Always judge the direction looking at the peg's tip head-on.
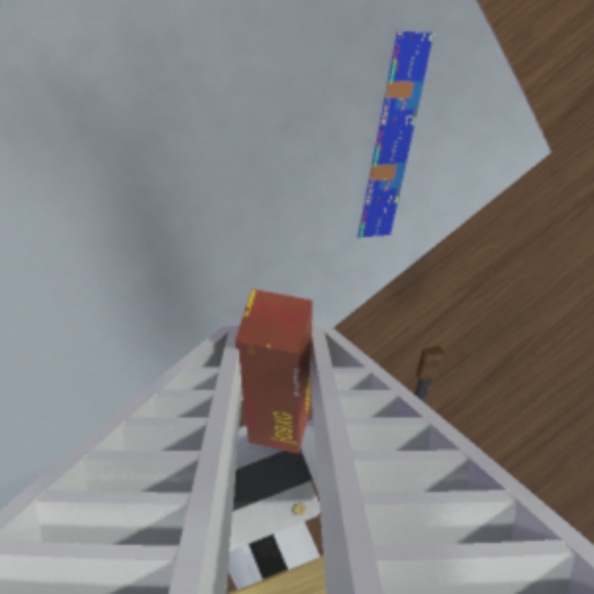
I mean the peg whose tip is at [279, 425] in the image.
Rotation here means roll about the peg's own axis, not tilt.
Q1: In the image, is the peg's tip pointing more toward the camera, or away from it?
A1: Away
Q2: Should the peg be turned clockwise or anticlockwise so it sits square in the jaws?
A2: Clockwise
